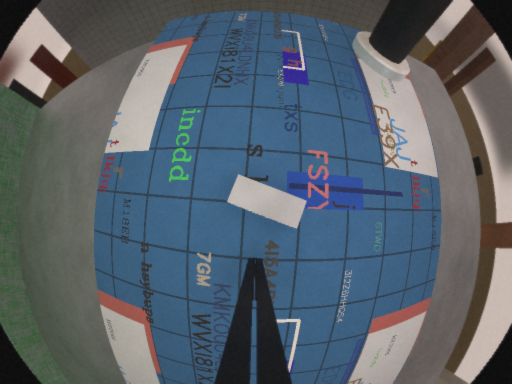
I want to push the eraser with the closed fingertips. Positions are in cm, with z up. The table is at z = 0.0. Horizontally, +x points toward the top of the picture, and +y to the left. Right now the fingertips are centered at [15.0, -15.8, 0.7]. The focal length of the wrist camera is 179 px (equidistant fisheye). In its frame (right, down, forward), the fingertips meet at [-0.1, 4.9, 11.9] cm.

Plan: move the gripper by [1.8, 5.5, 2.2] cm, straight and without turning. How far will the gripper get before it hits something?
All the way

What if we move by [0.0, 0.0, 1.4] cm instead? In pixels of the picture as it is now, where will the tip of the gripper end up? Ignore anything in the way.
[255, 267]
